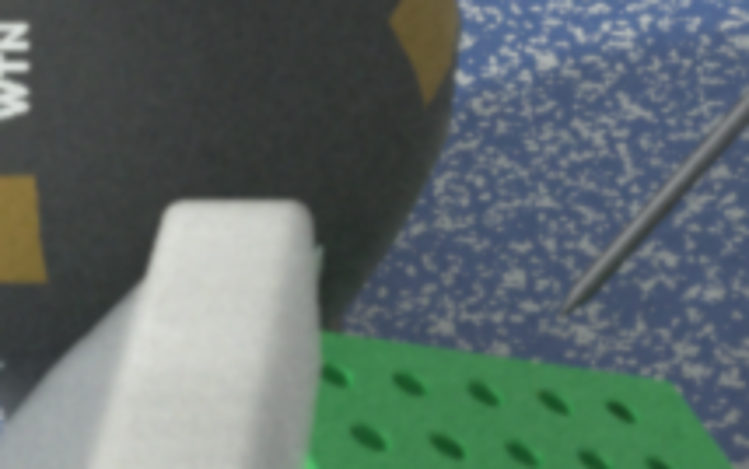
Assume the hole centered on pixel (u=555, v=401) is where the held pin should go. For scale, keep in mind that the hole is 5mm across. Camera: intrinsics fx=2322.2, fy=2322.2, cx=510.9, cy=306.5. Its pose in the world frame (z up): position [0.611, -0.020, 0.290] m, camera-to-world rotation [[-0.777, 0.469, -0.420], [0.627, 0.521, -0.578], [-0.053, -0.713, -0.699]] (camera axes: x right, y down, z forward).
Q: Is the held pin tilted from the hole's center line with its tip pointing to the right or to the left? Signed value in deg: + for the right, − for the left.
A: -10

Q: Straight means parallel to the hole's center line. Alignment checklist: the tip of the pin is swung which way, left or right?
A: left

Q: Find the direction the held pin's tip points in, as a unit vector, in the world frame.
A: [0.79, -0.12, -0.60]

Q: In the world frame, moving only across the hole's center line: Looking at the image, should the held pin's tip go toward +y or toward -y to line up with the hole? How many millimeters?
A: 6.2 mm +y

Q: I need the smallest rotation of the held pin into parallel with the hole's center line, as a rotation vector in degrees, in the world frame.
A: [1, 19, -2]

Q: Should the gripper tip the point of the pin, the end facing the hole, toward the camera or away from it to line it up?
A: Away from it

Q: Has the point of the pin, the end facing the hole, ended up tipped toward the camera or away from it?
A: Toward the camera

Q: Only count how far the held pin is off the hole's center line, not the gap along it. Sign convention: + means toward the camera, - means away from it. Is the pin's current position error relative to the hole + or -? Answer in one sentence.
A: The error is -.

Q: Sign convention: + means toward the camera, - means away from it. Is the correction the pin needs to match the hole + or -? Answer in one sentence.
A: The correction is +.

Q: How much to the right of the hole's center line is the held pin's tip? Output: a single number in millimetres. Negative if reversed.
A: -5.7

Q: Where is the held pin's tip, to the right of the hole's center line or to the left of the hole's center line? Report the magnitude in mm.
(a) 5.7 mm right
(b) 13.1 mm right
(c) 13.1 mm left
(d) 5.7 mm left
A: d
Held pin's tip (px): (558, 318)
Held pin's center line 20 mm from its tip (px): (655, 210)
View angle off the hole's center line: 63°
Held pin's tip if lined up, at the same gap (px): (589, 346)
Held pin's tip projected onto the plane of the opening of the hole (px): (525, 372)
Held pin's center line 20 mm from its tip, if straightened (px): (628, 202)
